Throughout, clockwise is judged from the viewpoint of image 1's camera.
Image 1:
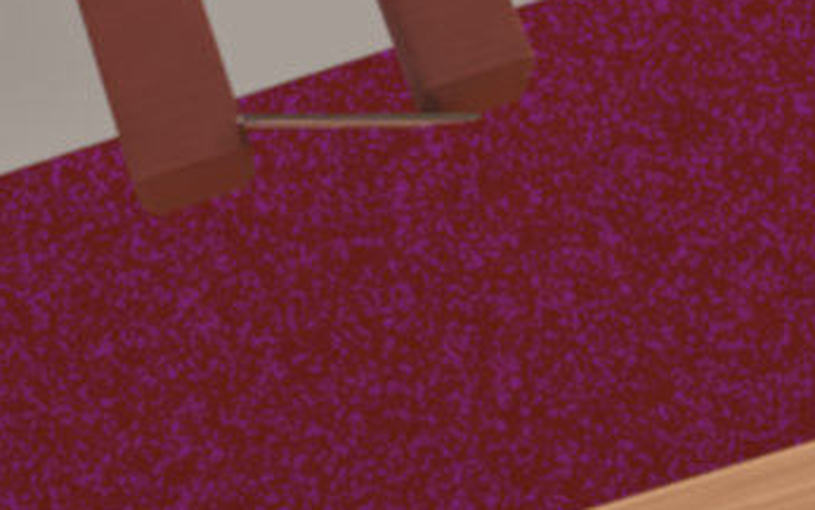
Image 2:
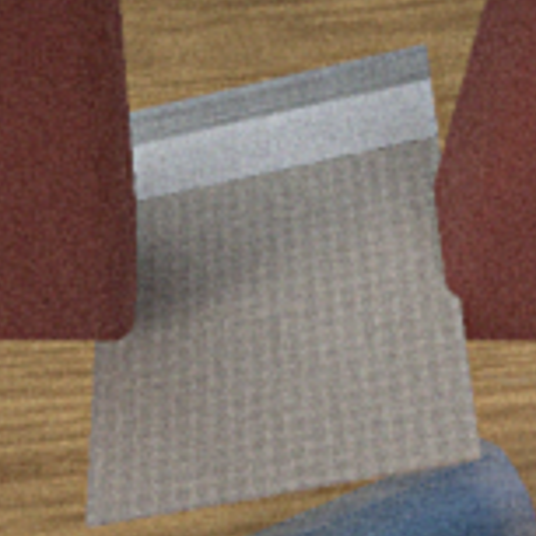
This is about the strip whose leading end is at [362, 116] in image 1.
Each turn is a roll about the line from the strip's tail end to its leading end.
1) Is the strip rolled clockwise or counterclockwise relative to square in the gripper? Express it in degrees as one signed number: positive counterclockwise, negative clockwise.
-17
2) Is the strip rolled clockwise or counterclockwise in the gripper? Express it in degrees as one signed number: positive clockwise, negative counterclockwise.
17
